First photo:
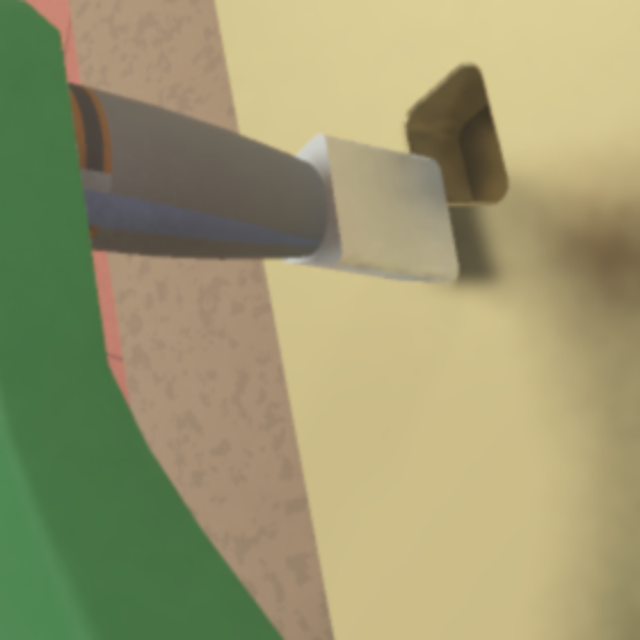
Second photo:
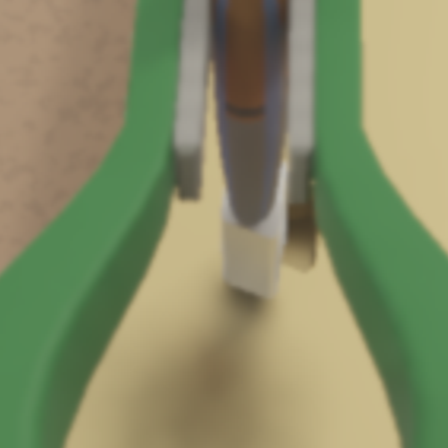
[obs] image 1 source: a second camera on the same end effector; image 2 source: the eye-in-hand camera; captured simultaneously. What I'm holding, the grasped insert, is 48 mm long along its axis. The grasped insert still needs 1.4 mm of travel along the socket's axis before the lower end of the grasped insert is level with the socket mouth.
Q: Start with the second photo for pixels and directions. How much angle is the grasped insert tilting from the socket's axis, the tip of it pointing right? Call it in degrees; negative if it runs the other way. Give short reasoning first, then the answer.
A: Tip at (253, 261)
30 mm back along its center line: (251, 34)
If it were straight, that would be at (282, 63)
The difference has a component of 35.4 px left
At about 13.61 px/mm, that's 35.4 / 13.61 = 2.6 mm
Its tail end leans asin(2.6 / 30) = 5° that way, so its tip points right
So: 5
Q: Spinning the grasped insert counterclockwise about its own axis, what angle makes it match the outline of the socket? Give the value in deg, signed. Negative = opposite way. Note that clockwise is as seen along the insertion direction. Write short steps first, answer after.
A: Across its tip, its midline runs from (225, 258) to (281, 263)
Matched to the socket, that would run from (225, 258) to (281, 263)
So it's rolled about 0°
So: 0
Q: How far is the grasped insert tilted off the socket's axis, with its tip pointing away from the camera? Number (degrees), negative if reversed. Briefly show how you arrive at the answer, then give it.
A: If it were straight, the grasped insert would be seen about 29° from end-on
It's seen about 34° from end-on
Its tail end leans 34 - 29 = 5° farther from the camera, so its tip points closer to the camera
So: -5
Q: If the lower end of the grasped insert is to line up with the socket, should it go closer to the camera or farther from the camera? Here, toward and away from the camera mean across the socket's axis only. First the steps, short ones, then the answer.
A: The second photo: tip at (253, 261), socket at (286, 224)
The first photo: tip at (418, 230), socket at (450, 144)
Let g be the gap along the axis, d the offset away from the second photo's camera, and s the offset to the right in the second photo
s ≈ -2.4 mm
In the second photo it looks -3.6 mm out along the axis: 0.5 g + 0.86 d + 0.01 s = -3.6
In the first photo it looks 5.4 mm across the axis (down is positive): -0.87 d - 0.5 s = 5.4
Solving: g = 1.2 mm, d = -4.8 mm
So: Farther
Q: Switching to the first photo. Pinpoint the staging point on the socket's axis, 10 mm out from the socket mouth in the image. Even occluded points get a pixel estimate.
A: (342, 122)
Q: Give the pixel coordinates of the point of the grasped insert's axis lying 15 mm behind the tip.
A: (227, 194)
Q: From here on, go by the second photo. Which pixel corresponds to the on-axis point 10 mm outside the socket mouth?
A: (296, 165)
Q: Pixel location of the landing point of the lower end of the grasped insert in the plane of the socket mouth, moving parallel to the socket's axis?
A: (252, 268)
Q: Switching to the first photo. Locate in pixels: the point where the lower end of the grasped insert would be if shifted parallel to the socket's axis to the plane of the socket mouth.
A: (432, 232)
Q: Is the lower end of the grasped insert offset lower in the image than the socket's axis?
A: Yes
